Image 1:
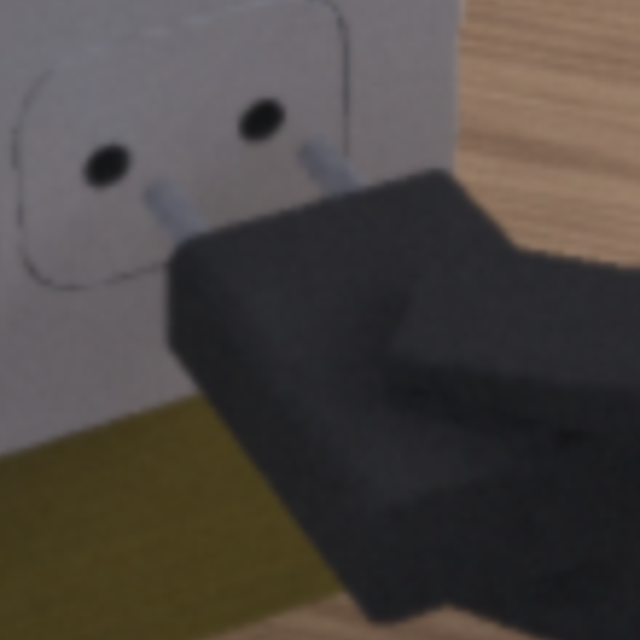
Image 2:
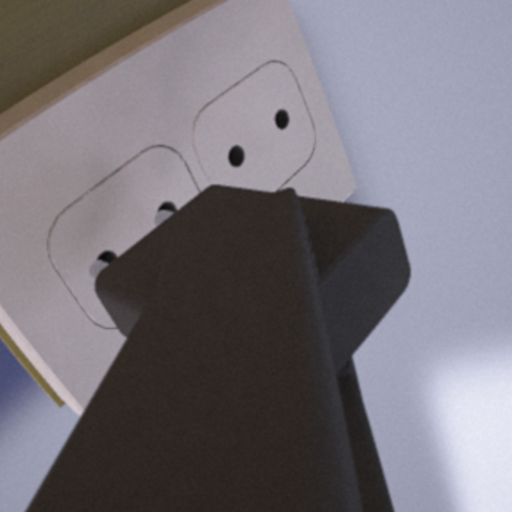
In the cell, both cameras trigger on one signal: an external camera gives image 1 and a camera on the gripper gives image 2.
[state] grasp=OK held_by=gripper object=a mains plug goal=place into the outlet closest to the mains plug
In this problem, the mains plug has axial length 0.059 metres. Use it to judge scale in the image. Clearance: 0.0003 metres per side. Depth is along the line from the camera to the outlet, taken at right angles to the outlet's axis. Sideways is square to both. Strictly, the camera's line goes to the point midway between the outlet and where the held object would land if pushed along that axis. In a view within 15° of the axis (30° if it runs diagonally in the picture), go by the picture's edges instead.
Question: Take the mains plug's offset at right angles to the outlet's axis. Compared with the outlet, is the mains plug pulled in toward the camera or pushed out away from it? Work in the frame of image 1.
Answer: Pushed out
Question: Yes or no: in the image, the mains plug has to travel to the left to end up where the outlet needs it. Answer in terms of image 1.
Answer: Yes
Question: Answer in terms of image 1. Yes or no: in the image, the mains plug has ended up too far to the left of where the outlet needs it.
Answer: No
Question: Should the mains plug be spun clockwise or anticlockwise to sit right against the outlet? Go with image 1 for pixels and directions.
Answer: anticlockwise
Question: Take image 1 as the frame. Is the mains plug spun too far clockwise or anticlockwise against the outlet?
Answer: clockwise
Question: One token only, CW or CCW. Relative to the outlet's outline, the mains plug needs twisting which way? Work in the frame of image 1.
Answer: CCW
